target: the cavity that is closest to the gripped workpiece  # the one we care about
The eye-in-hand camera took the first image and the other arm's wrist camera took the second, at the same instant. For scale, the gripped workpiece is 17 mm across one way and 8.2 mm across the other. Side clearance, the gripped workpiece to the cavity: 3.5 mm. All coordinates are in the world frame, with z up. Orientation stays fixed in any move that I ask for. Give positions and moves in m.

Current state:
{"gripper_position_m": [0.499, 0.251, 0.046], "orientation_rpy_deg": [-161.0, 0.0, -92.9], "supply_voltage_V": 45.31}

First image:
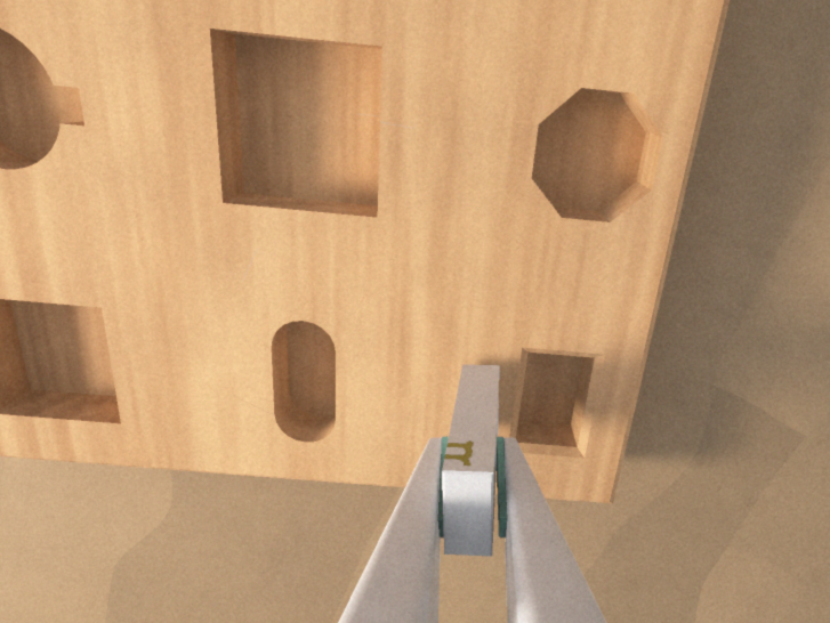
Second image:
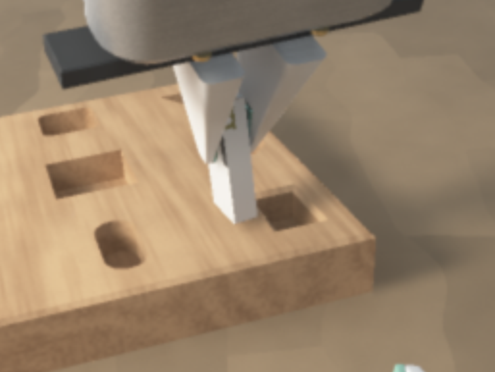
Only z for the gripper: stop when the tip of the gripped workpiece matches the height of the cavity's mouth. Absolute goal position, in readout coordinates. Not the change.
[0.499, 0.251, 0.044]
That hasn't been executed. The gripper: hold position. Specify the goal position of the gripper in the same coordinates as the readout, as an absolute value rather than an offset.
[0.499, 0.251, 0.046]
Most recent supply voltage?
45.31 V
